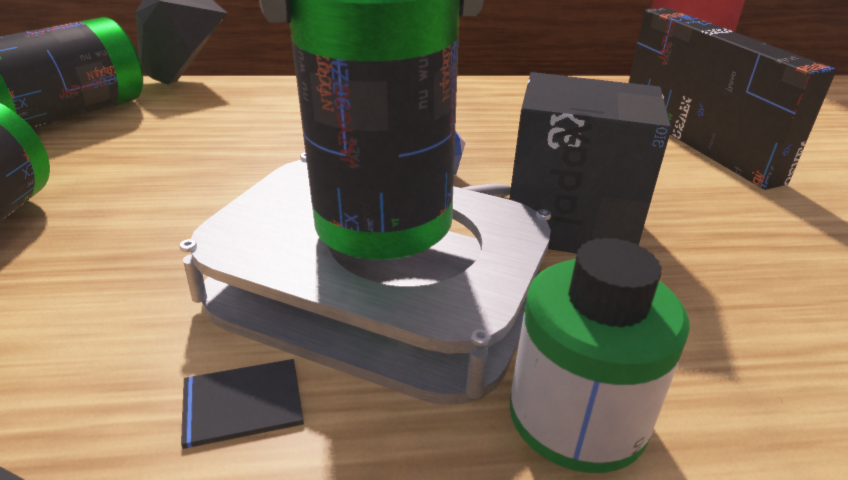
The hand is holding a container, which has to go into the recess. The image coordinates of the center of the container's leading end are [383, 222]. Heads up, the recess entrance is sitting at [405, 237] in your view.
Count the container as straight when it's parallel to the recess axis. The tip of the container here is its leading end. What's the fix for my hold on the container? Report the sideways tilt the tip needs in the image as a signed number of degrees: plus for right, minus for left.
-2°
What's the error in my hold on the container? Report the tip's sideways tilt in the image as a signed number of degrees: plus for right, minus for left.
2°
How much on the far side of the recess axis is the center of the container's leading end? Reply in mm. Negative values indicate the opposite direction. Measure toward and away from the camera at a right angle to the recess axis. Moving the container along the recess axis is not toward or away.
2
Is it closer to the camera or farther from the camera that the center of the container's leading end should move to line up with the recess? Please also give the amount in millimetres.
2 mm closer
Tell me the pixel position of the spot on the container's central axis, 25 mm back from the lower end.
[380, 155]
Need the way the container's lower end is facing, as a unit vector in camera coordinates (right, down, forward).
[-0.01, 0.82, 0.57]
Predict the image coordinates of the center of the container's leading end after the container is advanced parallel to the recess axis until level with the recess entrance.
[383, 233]
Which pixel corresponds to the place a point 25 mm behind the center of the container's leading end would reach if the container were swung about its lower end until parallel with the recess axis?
[383, 154]
